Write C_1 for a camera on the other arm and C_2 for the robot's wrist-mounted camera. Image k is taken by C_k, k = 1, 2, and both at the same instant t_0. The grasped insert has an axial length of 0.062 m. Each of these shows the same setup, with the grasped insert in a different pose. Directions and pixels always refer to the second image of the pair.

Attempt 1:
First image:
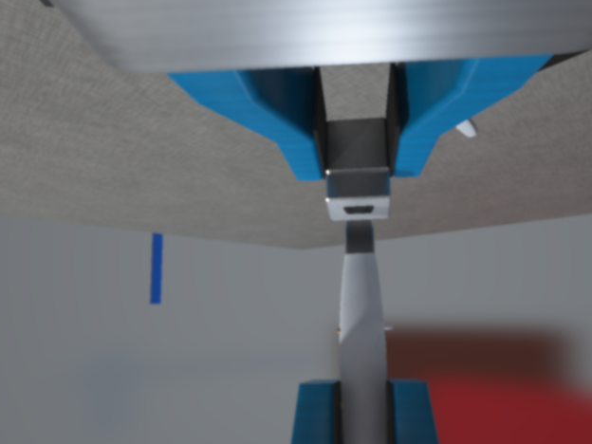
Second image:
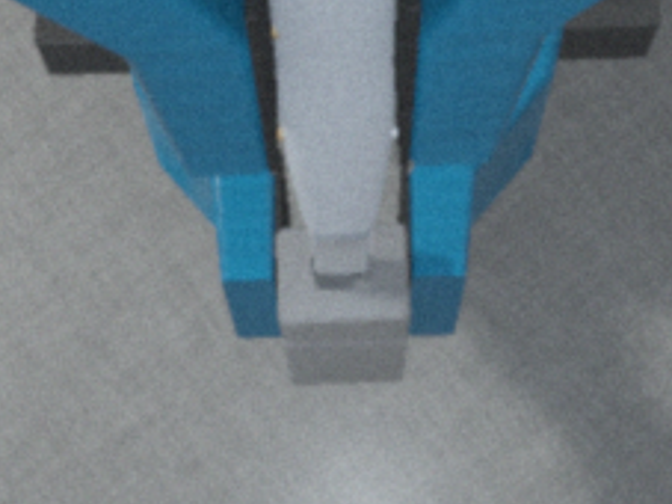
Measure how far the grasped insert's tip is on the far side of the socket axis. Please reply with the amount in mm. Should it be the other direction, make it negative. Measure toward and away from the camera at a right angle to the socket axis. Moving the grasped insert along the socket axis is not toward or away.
0.0
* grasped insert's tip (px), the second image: (342, 258)
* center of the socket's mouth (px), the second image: (342, 271)

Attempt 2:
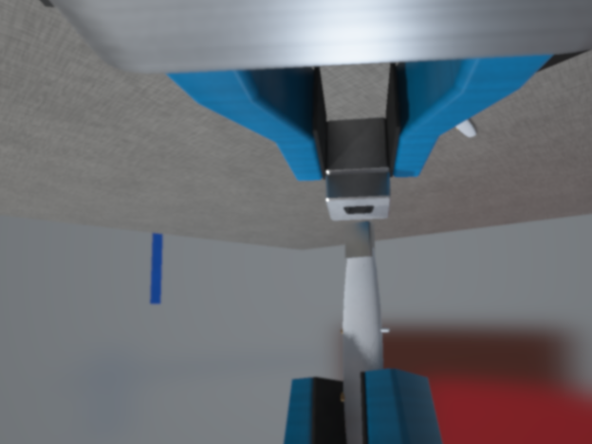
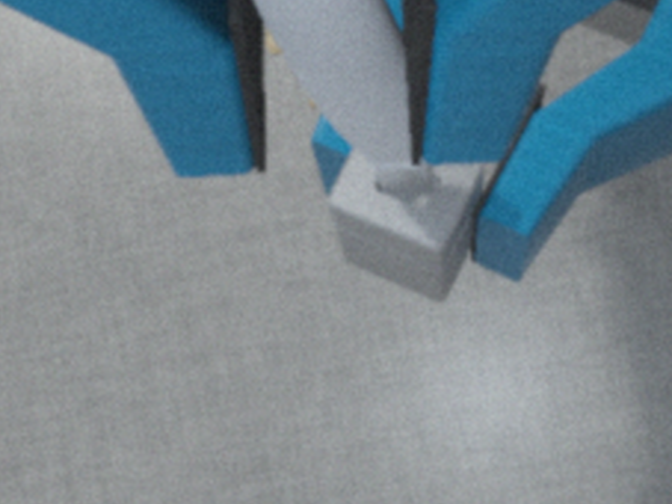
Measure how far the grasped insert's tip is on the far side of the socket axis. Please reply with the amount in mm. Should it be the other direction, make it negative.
-0.2
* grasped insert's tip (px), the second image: (406, 170)
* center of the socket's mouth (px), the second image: (405, 182)

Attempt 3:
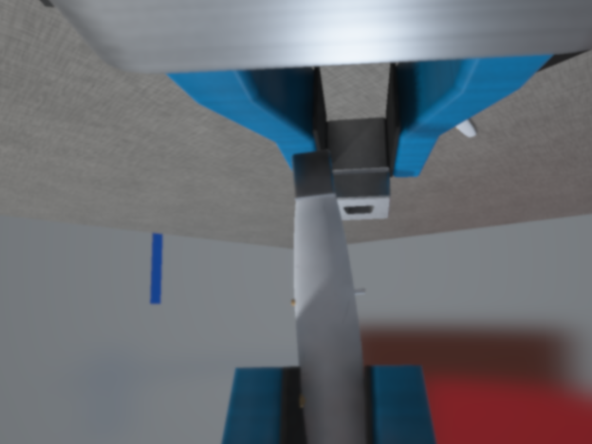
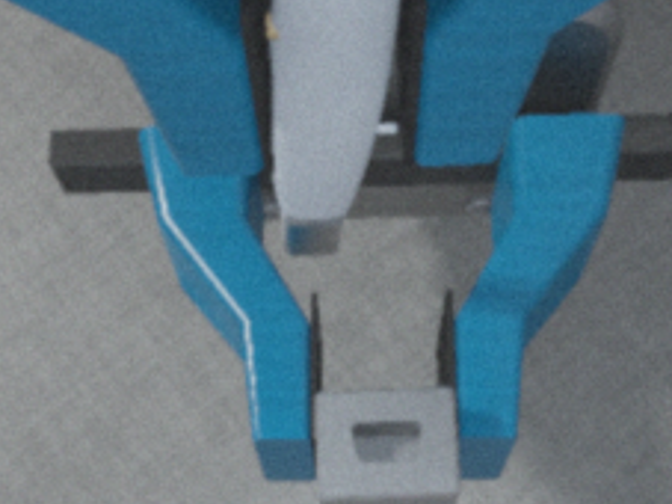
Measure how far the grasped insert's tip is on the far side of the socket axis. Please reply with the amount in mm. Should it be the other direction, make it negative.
25.4
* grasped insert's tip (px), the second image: (311, 240)
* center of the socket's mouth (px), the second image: (386, 441)

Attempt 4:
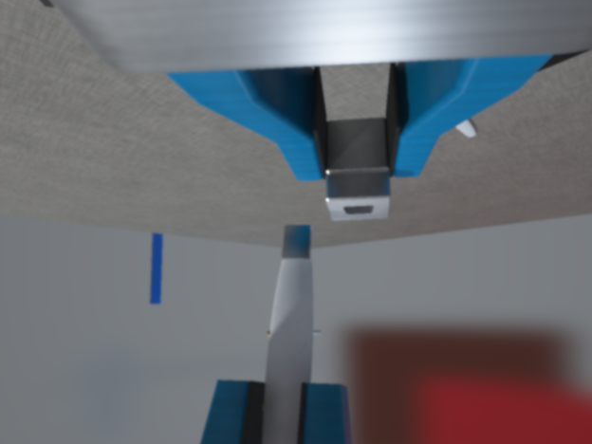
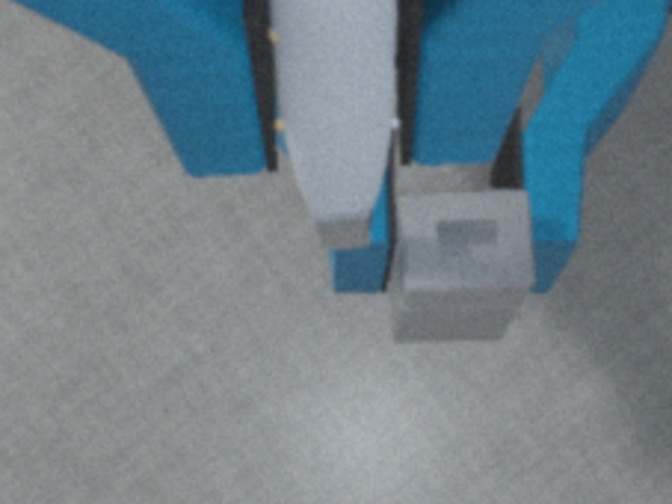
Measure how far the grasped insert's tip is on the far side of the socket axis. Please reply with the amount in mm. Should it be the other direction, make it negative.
-4.4
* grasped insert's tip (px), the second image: (342, 232)
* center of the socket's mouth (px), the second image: (467, 238)

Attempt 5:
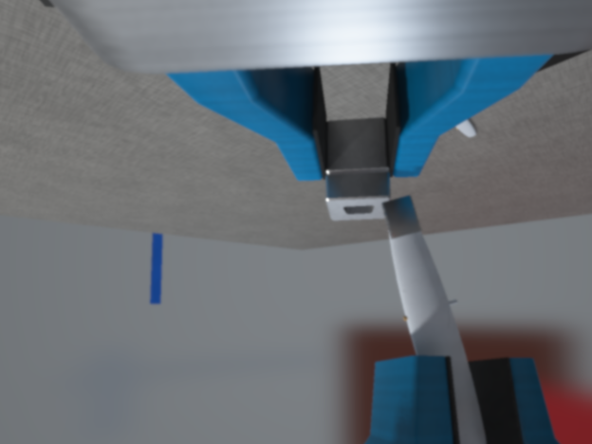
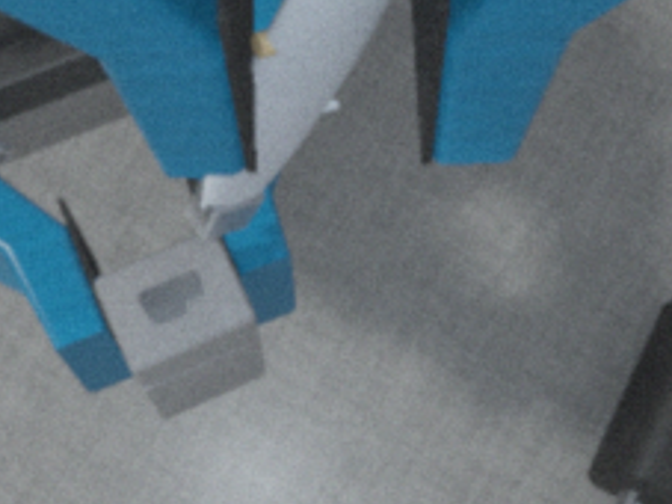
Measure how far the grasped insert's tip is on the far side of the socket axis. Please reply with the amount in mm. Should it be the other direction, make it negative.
7.6
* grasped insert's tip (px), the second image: (218, 218)
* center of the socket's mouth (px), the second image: (173, 298)
